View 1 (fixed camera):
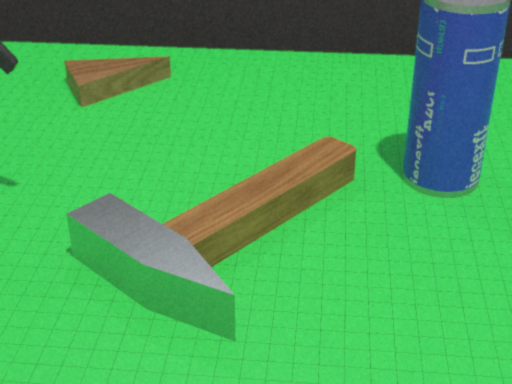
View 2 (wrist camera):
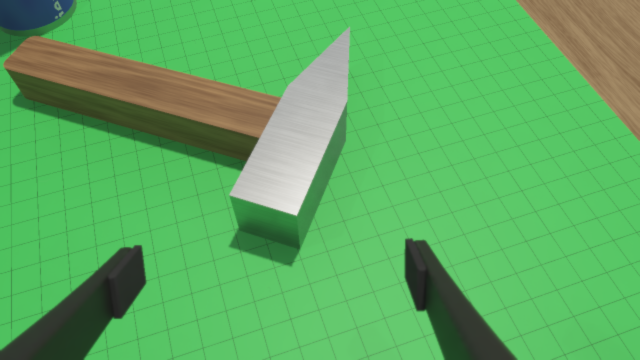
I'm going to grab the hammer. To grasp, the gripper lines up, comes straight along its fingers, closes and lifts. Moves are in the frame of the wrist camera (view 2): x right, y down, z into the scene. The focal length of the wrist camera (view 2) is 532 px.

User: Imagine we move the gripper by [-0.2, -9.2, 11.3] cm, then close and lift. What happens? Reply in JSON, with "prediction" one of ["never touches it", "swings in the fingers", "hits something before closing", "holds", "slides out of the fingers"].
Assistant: {"prediction": "never touches it"}

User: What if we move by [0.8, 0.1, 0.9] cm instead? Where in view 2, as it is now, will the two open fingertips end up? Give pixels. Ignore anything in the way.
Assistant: [182, 261] and [427, 255]

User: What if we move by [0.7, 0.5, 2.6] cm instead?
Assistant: [193, 267] and [412, 261]

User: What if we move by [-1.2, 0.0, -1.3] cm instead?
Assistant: [80, 272] and [364, 265]

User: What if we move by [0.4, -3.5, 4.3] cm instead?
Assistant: [197, 143] and [396, 138]

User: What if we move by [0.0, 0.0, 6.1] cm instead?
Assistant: [198, 238] and [378, 233]

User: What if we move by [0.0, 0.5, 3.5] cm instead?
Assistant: [179, 261] and [387, 256]

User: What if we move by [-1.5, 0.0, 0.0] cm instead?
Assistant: [86, 263] and [346, 257]
